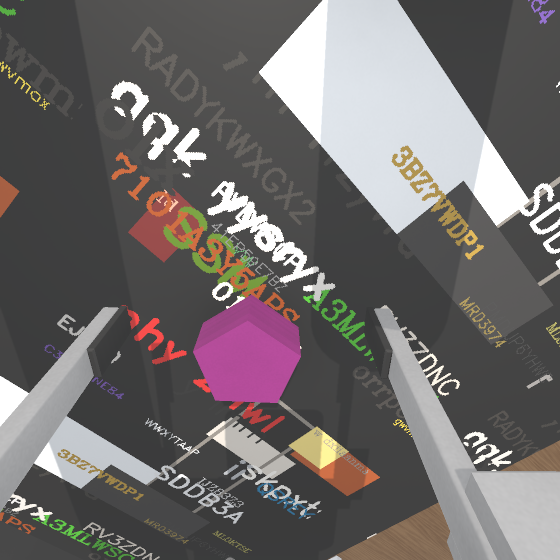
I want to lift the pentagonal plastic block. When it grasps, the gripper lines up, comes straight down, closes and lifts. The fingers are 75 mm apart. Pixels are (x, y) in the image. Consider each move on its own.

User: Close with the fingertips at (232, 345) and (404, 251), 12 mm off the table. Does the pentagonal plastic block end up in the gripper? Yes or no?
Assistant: No

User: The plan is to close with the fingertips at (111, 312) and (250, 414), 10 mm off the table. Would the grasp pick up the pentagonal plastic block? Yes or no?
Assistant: No

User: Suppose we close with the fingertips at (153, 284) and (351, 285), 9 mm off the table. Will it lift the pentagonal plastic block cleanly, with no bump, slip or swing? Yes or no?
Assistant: No

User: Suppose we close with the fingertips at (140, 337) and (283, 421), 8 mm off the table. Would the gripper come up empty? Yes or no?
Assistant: Yes

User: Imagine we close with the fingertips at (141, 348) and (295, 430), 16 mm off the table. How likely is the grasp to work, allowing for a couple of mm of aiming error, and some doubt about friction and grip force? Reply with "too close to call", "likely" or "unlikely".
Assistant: unlikely

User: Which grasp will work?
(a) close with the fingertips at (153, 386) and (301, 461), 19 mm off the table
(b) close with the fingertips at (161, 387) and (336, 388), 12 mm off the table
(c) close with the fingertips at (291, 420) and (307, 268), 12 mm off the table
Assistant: (b)
